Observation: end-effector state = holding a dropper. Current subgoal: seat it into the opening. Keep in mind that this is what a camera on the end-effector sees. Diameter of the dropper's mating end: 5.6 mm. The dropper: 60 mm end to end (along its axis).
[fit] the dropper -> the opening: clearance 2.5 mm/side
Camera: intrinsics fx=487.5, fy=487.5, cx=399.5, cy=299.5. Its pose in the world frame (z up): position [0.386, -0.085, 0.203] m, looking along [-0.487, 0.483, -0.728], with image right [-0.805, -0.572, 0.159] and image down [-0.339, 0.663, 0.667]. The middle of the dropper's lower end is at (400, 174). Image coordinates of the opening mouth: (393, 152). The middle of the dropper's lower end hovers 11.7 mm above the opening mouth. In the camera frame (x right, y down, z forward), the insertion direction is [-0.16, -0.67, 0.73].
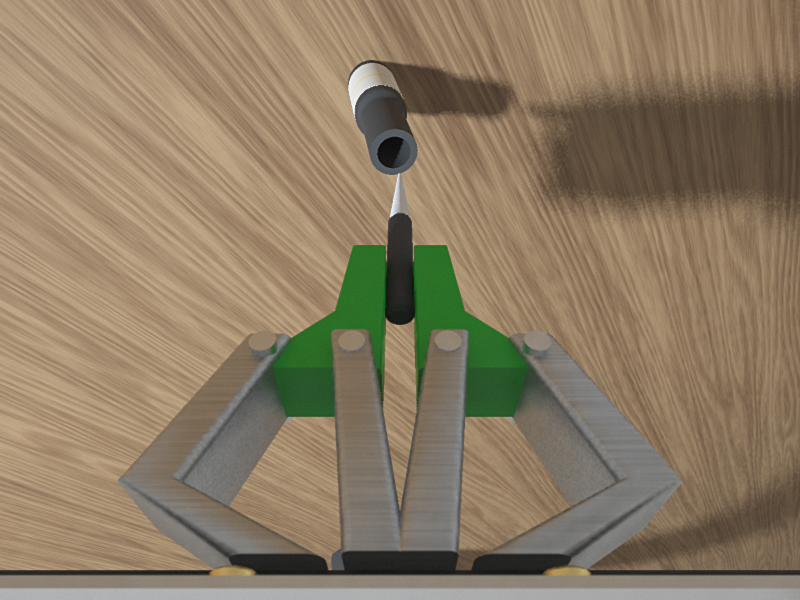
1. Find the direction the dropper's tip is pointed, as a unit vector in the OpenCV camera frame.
[0.00, -0.68, 0.73]
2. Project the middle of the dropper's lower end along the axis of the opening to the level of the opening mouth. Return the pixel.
(394, 156)
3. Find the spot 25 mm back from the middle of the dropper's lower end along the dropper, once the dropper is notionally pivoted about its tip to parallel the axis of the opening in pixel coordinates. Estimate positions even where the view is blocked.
(415, 221)
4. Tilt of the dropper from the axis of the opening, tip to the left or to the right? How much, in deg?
8.9° right
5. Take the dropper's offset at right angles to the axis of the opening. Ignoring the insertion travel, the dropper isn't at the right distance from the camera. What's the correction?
Bring it closer to the camera.
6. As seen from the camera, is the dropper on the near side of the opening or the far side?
far
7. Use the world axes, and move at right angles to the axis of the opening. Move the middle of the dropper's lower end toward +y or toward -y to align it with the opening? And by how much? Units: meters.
0.0011 m -y
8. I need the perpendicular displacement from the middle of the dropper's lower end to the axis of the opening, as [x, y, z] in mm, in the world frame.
[0.8, -1.1, 0.0]
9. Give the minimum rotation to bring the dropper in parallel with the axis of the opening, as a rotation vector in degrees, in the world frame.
[6, -7, 0]
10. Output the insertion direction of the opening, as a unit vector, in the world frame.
[0.00, 0.00, -1.00]
